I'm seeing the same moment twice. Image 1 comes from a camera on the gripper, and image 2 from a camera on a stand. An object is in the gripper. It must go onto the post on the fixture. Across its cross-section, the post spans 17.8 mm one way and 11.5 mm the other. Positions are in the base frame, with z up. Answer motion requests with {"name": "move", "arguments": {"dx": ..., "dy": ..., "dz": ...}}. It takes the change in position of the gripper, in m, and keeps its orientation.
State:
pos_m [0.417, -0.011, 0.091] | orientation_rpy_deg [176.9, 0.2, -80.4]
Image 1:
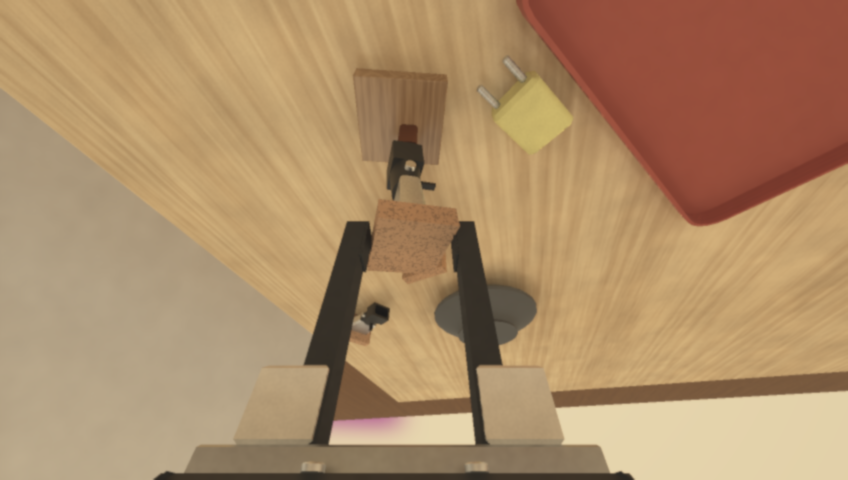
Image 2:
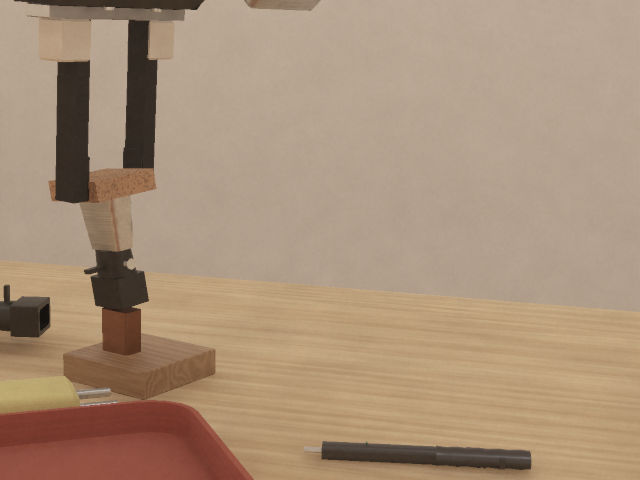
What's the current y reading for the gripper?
-0.011
